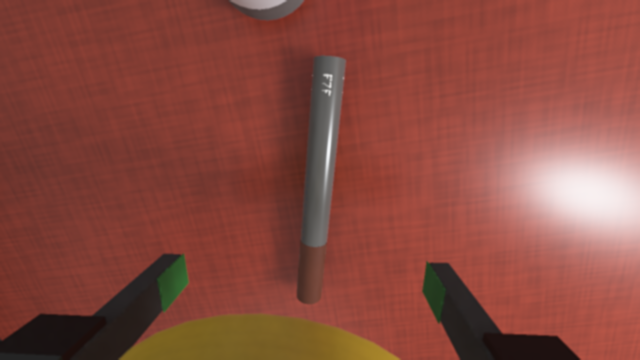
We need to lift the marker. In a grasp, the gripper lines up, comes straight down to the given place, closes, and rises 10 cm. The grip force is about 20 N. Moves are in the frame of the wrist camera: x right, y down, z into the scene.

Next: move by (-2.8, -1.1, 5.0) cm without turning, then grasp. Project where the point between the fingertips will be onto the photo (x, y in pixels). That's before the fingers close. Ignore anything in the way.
(262, 224)

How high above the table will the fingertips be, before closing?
0.4 cm

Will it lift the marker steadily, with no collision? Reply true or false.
true
